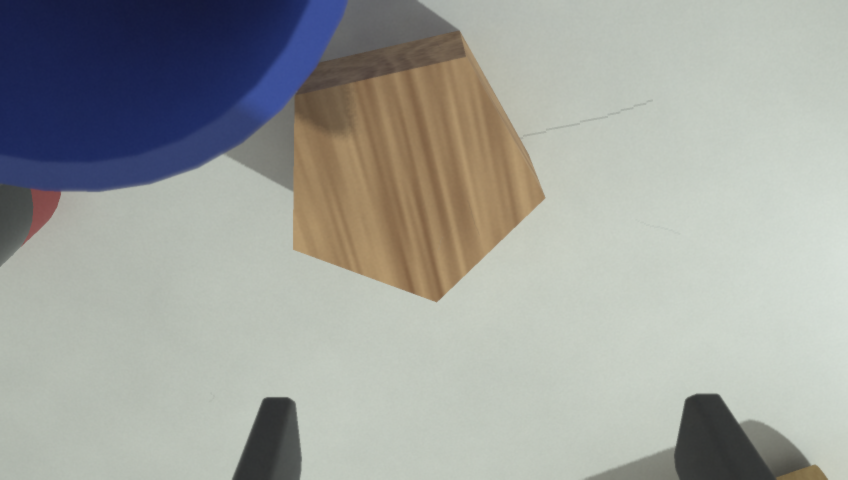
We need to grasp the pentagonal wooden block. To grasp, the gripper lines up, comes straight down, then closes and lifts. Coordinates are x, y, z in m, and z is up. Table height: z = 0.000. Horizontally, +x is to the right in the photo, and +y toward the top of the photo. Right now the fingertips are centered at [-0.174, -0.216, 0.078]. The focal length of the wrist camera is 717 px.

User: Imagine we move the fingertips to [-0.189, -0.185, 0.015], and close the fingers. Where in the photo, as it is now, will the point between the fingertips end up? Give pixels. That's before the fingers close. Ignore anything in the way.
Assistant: [399, 115]

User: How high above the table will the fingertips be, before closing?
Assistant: 0.015 m

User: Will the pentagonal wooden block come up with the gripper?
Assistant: Yes.

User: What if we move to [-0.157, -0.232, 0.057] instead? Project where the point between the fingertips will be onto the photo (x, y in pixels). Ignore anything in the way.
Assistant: [565, 414]

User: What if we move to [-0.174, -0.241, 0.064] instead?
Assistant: [477, 478]

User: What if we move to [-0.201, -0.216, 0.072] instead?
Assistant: [326, 405]

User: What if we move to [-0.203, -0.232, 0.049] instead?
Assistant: [334, 392]
